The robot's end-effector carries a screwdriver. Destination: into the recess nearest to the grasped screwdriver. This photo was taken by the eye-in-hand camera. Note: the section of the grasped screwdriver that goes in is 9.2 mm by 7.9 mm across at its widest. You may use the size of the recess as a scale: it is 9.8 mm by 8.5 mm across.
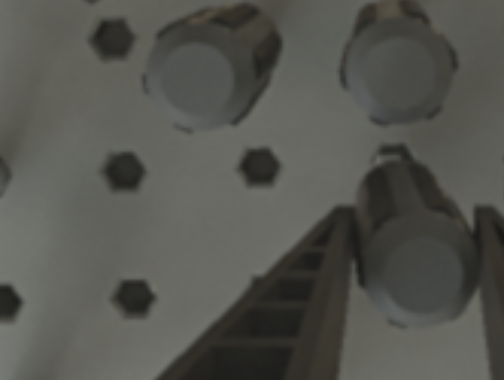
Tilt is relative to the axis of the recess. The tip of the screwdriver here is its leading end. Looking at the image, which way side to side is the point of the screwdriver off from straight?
Left

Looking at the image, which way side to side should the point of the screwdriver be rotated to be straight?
Right

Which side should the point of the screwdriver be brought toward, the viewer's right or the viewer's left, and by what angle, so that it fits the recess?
The viewer's right, 2°

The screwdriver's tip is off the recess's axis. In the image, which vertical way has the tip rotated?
Down

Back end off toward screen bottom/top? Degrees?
Toward screen top, 3°

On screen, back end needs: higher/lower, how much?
Lower, 3°

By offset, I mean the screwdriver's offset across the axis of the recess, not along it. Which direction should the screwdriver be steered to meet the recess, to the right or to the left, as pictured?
It should be steered to the right.

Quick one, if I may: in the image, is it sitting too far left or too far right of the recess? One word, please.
left
